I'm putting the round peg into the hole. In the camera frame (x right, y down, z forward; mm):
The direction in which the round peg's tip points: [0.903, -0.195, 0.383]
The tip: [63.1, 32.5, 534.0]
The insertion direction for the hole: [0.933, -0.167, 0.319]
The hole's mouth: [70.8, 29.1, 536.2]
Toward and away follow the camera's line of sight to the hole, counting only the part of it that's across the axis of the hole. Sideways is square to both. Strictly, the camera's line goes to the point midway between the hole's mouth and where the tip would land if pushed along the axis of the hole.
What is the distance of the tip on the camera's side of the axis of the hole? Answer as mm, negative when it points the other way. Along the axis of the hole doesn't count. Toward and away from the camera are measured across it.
-1
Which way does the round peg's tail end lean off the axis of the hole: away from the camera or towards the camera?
towards
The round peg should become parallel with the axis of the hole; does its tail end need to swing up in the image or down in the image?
up
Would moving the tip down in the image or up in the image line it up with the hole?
up
